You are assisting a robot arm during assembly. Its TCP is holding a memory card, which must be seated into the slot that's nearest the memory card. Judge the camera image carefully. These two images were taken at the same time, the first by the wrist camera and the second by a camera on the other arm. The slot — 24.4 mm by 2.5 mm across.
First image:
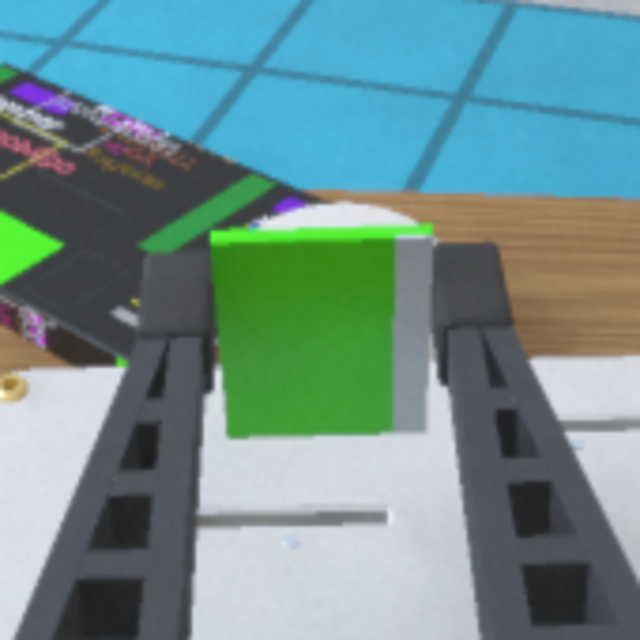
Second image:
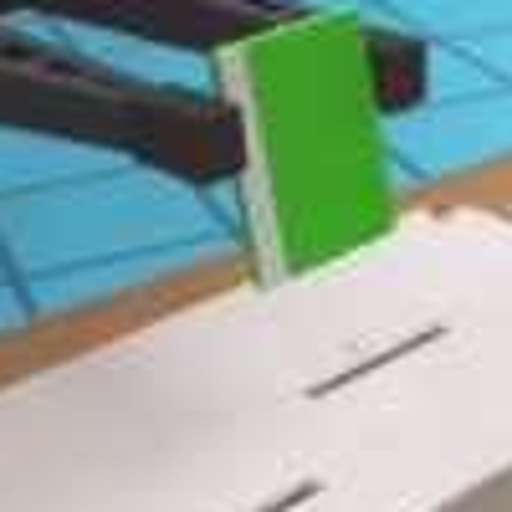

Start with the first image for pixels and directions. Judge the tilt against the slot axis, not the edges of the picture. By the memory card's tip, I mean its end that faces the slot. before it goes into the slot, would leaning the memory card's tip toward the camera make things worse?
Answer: no

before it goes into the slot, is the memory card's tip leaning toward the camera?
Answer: no

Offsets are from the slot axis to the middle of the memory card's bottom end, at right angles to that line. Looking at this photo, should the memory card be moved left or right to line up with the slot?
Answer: It should be moved left.

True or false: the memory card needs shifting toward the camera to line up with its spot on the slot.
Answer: False

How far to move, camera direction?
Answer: 2.9 mm away from the camera.

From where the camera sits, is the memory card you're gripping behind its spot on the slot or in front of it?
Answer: In front
